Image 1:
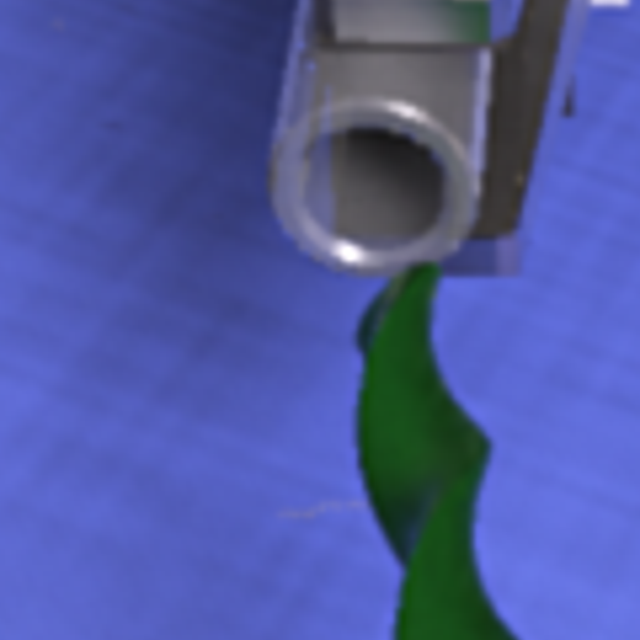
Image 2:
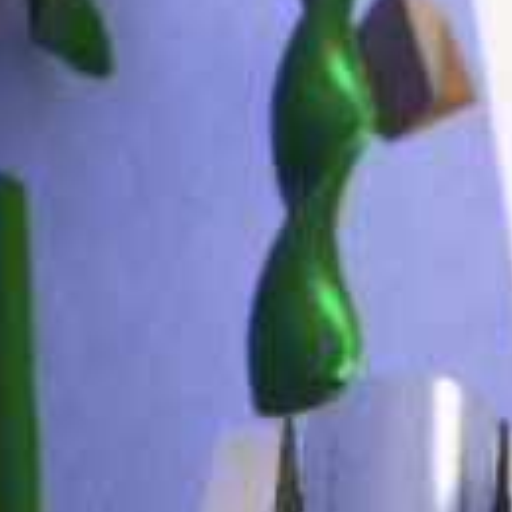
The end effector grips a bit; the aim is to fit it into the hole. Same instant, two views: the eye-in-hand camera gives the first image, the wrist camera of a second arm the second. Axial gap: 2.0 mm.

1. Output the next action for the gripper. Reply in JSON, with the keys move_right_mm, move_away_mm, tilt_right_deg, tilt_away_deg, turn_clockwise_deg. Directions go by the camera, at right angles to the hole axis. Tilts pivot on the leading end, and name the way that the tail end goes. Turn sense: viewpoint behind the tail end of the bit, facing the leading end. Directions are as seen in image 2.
{"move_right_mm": 7.1, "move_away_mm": 0.8, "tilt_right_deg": -1, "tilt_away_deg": 10, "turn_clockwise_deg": 0}
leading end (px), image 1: [397, 308]
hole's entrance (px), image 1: [372, 195]
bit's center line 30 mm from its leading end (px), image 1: [456, 616]
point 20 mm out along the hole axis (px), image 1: [346, 394]
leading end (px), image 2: [299, 397]
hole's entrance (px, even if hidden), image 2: [400, 432]
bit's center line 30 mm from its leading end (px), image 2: [326, 69]
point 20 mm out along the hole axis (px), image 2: [406, 233]
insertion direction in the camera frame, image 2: [-0.01, 0.73, -0.68]
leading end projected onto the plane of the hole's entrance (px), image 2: [297, 419]
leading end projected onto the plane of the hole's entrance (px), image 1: [400, 289]
